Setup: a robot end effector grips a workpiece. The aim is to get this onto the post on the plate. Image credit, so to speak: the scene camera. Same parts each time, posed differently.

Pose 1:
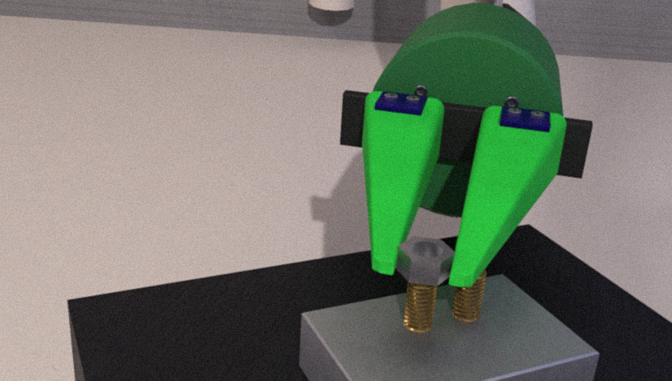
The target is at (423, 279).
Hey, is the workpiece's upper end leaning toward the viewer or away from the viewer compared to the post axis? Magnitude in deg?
0°

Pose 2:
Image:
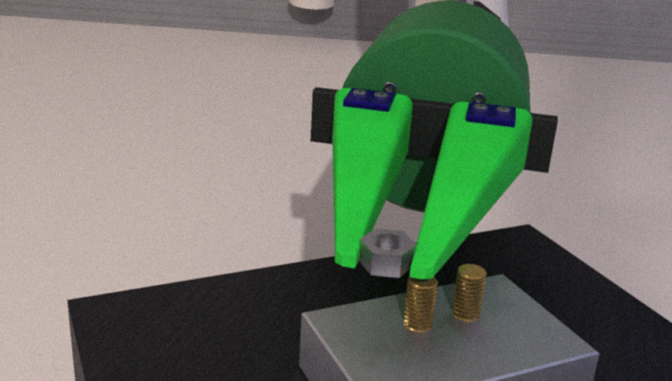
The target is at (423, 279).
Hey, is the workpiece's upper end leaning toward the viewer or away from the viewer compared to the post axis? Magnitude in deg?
3° toward

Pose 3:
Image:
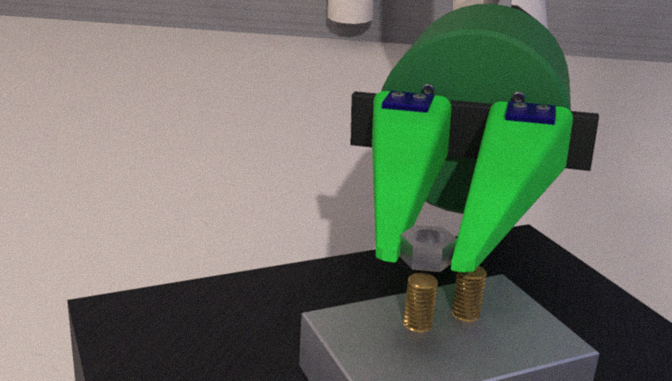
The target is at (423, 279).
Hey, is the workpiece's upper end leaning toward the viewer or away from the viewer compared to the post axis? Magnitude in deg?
0°

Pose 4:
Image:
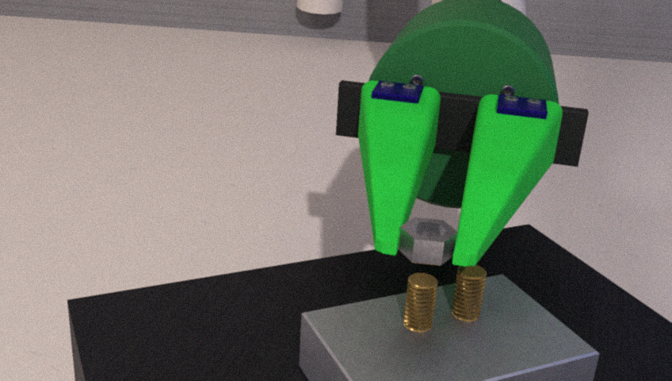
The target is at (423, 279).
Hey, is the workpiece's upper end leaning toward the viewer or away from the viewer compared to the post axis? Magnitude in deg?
0°

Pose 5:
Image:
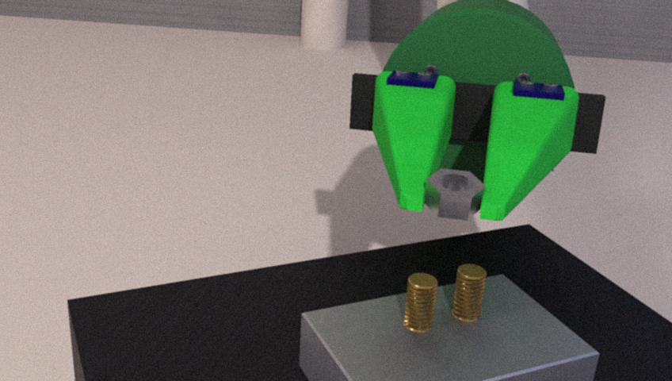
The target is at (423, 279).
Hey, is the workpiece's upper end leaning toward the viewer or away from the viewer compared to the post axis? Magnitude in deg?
7° toward

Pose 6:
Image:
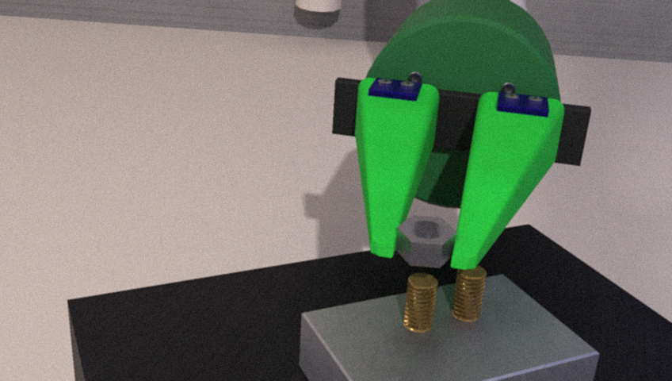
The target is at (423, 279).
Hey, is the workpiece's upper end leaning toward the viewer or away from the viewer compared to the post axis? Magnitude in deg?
5° toward

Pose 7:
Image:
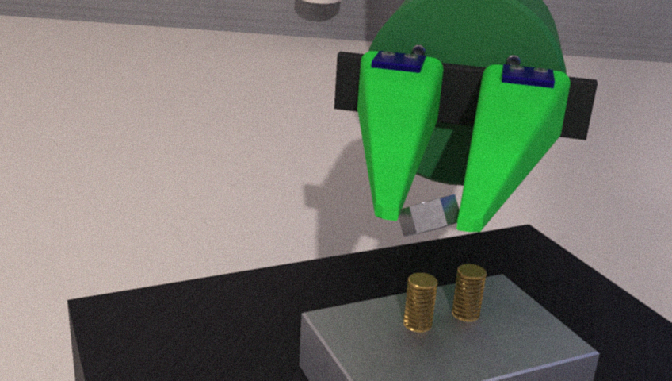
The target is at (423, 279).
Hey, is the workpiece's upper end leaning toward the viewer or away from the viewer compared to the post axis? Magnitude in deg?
23° away

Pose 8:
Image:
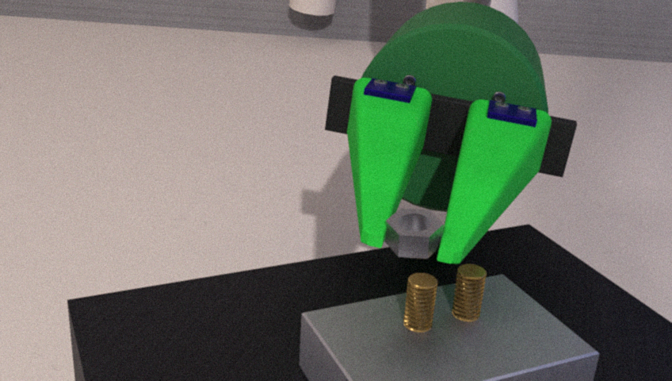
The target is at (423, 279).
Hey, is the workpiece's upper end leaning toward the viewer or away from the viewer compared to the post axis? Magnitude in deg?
7° toward
